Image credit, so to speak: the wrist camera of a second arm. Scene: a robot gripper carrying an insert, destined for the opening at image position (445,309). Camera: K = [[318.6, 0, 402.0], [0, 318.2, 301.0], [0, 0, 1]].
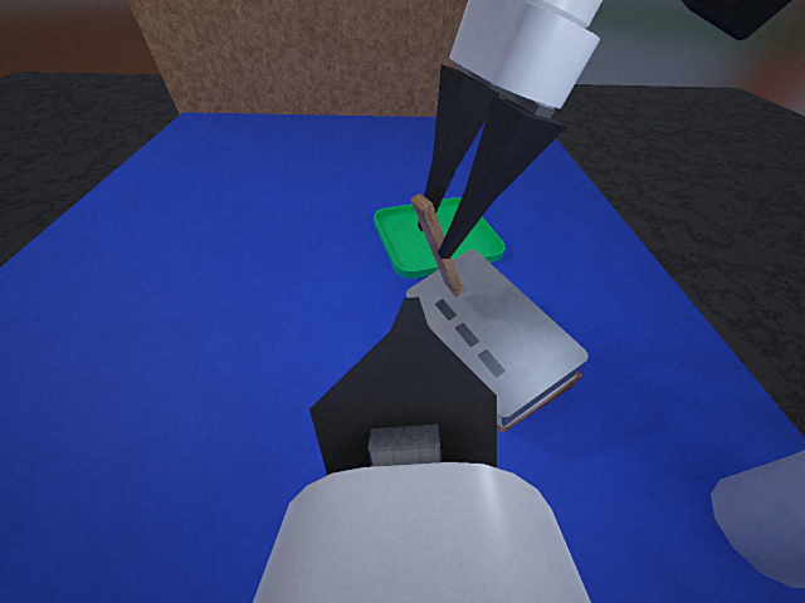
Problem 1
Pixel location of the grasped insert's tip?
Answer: [454, 288]

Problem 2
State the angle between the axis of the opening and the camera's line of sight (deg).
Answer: 31

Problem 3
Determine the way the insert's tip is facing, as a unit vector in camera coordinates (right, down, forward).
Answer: [0.38, 0.67, 0.64]

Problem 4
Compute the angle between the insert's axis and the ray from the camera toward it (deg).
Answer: 49

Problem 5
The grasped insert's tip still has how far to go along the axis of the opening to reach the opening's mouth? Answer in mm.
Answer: Unclear from this far: about 3 to 39 mm. A closer look would help.

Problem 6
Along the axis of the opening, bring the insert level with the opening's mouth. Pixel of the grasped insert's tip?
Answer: [457, 301]

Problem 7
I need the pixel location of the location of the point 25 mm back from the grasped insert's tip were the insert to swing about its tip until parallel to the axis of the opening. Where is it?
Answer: [451, 273]

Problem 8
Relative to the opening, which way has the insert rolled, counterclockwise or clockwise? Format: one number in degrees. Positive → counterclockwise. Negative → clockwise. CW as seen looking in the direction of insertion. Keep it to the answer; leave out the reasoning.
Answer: -6

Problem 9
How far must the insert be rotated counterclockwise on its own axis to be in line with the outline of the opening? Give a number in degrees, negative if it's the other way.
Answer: 6

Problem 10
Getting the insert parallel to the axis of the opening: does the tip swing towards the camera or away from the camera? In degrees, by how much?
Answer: 14° away

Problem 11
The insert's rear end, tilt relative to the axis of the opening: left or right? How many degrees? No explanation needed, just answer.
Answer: 7° left

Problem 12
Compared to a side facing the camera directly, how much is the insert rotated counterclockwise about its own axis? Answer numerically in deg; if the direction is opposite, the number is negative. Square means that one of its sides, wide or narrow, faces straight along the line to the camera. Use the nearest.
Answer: 13

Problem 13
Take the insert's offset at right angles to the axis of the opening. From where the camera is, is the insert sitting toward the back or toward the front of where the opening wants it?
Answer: back

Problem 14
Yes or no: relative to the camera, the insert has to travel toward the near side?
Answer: Yes
